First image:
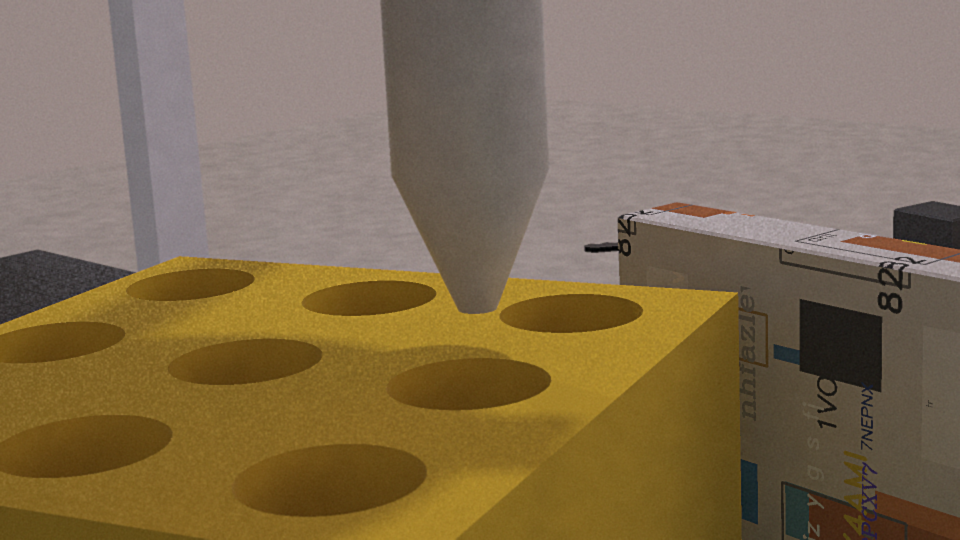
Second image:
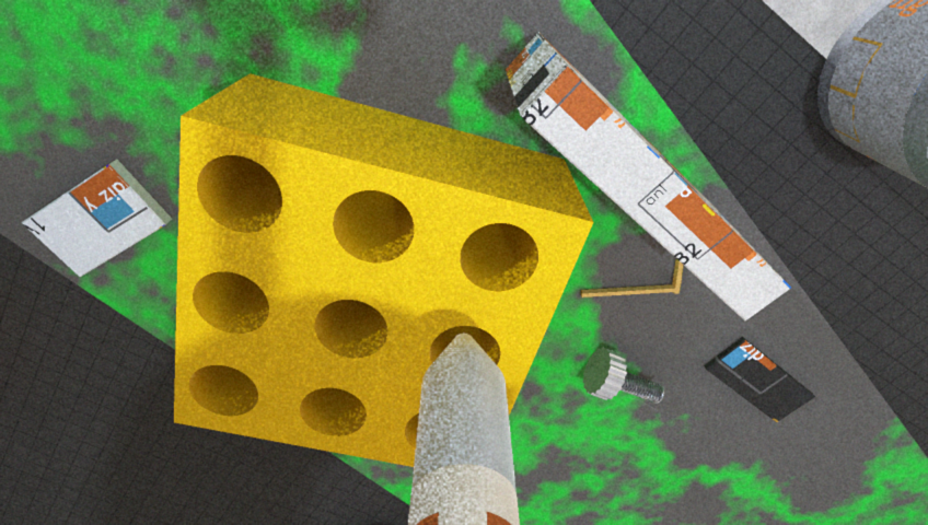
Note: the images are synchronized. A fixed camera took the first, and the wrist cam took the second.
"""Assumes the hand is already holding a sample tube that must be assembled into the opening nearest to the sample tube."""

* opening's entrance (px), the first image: (468, 382)
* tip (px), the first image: (477, 309)
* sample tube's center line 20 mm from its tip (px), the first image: (471, 190)
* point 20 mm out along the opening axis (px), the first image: (461, 261)
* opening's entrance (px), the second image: (465, 354)
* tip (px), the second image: (463, 340)
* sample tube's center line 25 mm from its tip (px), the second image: (463, 390)
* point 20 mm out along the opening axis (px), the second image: (465, 392)
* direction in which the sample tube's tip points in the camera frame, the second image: [0.00, -0.48, 0.88]
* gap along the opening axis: 9 mm
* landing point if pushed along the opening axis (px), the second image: (463, 326)
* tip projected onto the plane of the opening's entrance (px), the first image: (480, 358)
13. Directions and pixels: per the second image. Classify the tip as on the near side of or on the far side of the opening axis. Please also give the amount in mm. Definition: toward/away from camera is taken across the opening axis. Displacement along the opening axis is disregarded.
13 mm to the near side
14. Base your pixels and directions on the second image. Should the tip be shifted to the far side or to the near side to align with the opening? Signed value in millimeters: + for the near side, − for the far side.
-13
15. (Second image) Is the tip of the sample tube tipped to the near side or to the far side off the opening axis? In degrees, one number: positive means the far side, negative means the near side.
+1
